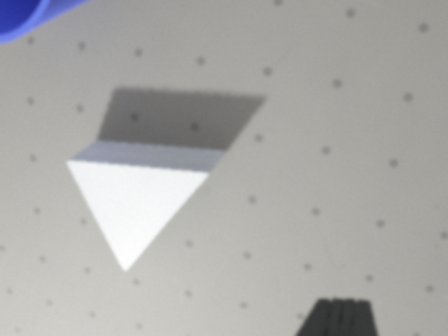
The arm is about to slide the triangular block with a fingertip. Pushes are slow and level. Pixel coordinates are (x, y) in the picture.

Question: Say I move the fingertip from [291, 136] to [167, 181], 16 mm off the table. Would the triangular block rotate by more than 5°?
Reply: No
